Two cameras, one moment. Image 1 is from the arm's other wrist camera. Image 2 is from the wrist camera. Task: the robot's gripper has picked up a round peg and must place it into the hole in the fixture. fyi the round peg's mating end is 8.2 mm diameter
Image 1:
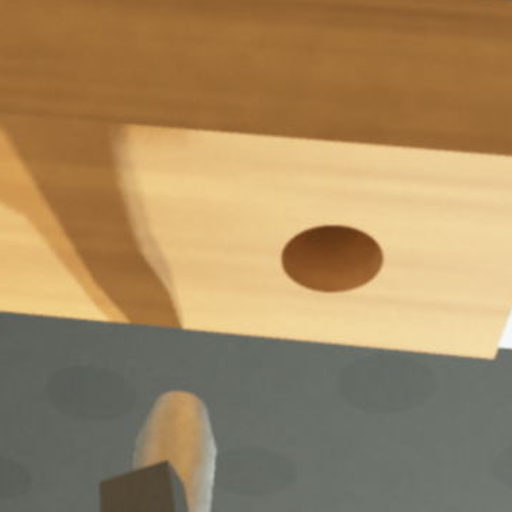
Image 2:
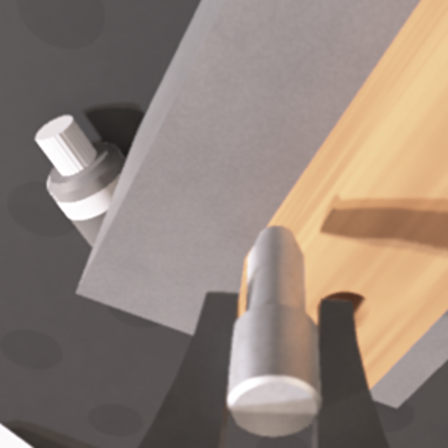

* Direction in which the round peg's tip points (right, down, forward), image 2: [-0.06, -0.59, 0.81]
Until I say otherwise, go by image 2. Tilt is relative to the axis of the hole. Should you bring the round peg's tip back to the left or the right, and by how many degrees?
The right, 2.8°
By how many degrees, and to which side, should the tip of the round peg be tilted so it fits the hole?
2.8° to the right
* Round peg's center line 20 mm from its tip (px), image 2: x=275, y=336
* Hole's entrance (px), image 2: x=344, y=311
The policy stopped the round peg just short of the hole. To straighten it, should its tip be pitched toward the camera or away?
Its tip should be pitched toward the camera.
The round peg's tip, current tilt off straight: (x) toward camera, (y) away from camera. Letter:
y
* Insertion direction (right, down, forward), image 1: [0.12, -0.66, 0.74]
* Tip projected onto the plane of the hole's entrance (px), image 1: x=183, y=368
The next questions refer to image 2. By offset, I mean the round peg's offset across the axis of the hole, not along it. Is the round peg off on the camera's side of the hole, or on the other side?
the camera's side
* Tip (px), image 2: x=276, y=239
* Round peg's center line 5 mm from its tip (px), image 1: x=175, y=447
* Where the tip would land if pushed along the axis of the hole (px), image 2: x=278, y=217
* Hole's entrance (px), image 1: x=331, y=259
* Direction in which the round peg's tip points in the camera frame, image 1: [0.17, -0.63, 0.75]
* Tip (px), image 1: x=180, y=407
